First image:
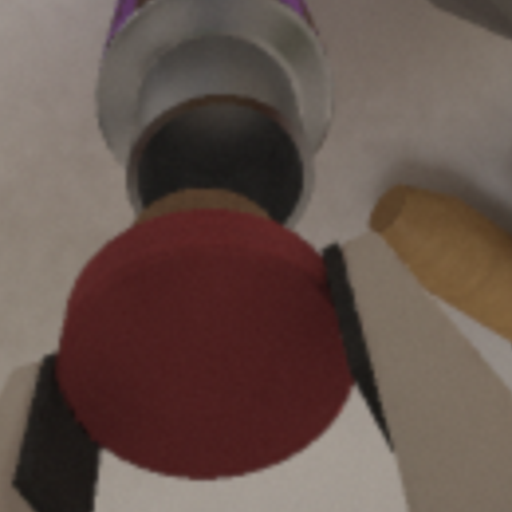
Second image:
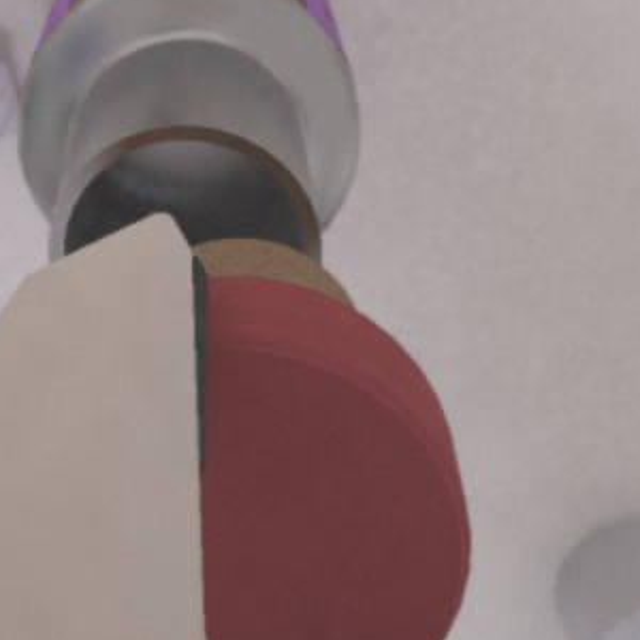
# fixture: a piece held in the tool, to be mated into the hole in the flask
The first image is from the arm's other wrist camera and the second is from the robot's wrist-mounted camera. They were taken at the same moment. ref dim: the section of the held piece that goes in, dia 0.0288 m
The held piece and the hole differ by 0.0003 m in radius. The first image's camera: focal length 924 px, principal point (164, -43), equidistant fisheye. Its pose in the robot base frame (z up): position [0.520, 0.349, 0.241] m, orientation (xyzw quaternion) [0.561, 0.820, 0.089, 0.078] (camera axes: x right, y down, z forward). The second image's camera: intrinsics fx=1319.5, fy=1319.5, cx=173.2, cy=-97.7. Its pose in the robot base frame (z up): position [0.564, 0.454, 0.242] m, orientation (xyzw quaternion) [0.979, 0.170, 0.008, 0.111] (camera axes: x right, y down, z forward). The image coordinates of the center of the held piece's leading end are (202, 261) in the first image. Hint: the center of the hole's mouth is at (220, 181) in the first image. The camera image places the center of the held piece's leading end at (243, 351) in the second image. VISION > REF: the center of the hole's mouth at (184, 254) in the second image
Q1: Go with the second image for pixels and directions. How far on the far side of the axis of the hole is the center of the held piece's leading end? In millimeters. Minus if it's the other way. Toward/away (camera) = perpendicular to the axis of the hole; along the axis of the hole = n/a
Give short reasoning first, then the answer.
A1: The second image: leading end at (243, 351), hole at (184, 254)
The first image: leading end at (202, 261), hole at (220, 181)
Let g be the gap along the axis, d the offset away from the second image's camera, and s the offset to the right in the second image
s ≈ 6.6 mm
In the second image it looks 10.0 mm out along the axis: 0.46 g + 0.88 d - 0.04 s = 10.0
In the first image it looks -3.7 mm across the axis (right is positive): -1.0 d - 0.09 s = -3.7
Solving: g = 16.4 mm, d = 3.1 mm
=> 3.1
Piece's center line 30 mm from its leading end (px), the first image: (207, 369)
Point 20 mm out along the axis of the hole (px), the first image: (224, 239)
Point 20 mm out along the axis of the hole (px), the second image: (182, 344)
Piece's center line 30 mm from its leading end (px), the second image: (235, 537)
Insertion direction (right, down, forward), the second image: [0.02, -0.22, 0.98]
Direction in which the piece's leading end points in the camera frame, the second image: [0.07, -0.21, 0.97]
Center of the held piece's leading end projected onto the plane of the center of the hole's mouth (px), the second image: (239, 277)
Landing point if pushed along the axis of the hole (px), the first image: (201, 213)
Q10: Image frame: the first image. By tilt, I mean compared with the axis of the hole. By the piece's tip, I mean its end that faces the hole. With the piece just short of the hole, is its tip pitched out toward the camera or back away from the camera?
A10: Back away from the camera
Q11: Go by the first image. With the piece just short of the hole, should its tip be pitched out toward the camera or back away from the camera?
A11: Out toward the camera
